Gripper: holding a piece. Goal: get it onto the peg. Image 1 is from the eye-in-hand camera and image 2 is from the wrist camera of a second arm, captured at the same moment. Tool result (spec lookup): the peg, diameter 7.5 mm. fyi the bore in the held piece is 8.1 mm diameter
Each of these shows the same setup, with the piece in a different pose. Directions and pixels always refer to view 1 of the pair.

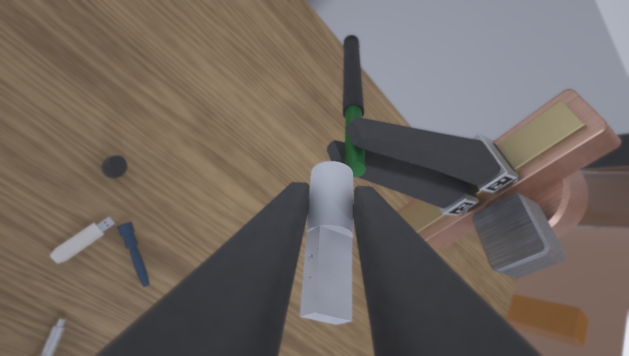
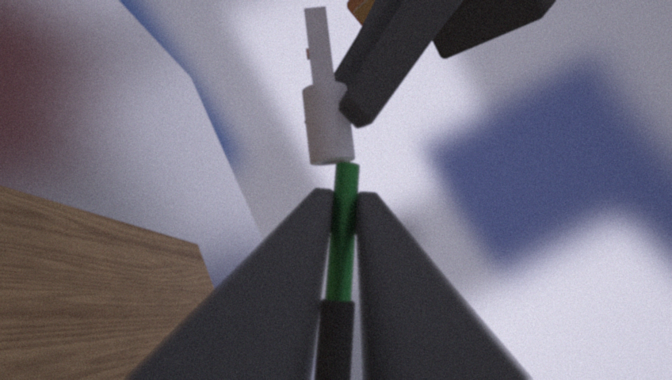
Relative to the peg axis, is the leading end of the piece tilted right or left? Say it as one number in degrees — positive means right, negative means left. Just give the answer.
0
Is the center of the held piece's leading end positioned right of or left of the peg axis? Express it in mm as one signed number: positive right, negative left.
-8.3
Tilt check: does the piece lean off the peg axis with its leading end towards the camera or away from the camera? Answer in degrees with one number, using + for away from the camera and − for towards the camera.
-14
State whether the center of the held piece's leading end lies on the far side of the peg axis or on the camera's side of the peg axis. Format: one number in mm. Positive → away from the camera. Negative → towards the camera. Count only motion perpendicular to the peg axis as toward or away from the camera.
-0.6

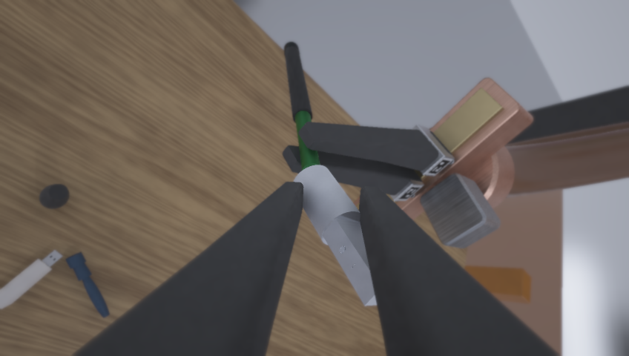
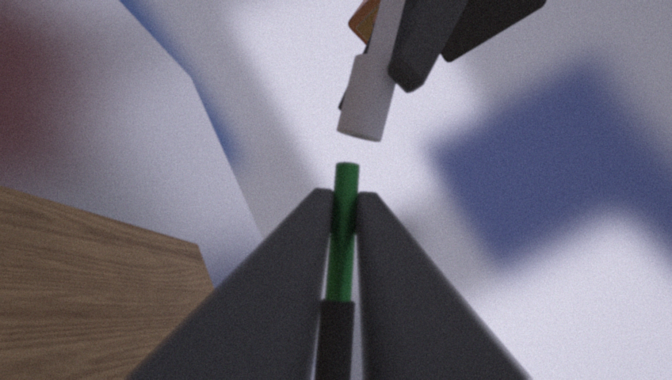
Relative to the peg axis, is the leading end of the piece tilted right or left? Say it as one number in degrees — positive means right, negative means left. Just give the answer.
-18
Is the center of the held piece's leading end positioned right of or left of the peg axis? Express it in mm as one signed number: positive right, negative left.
-0.8
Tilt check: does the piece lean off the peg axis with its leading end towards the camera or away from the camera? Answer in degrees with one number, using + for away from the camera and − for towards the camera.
-3
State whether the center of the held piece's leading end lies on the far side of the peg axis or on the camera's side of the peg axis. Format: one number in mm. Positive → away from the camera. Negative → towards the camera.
-4.6

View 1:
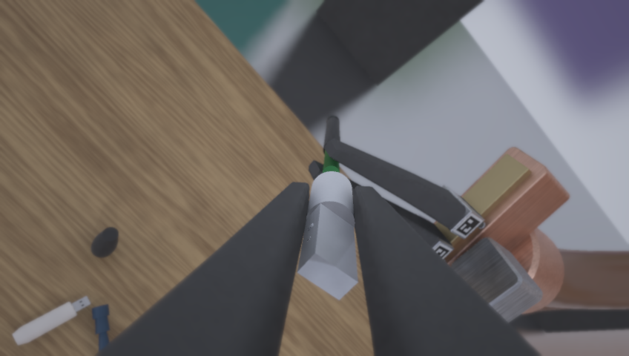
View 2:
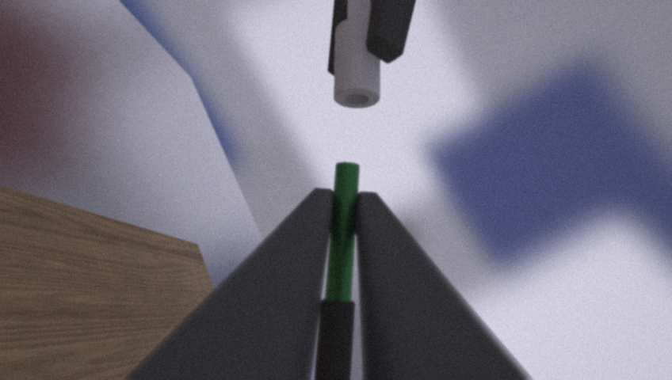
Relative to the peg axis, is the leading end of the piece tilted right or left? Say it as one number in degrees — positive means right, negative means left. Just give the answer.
0
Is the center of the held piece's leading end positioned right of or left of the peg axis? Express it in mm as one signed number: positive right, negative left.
0.4
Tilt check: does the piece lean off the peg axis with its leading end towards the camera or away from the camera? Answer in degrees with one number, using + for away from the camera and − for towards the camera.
-3
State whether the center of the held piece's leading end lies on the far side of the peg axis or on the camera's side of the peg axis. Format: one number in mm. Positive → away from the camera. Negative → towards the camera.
-1.4
